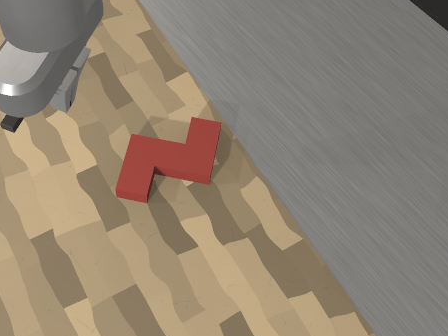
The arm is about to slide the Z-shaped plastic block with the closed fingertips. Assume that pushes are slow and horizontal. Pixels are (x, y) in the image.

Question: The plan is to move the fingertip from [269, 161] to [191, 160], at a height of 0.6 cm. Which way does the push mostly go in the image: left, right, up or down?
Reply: left

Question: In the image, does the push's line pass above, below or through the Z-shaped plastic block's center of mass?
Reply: Through it

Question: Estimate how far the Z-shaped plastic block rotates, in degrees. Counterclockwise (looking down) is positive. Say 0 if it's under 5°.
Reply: 0
